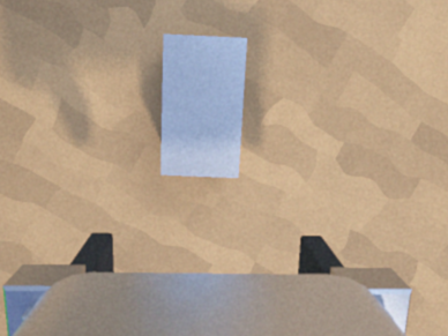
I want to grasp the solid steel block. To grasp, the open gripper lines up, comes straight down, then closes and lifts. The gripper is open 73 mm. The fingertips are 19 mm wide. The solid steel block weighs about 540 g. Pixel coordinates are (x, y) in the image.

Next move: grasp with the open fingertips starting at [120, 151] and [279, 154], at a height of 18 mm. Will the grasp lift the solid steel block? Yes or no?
Yes
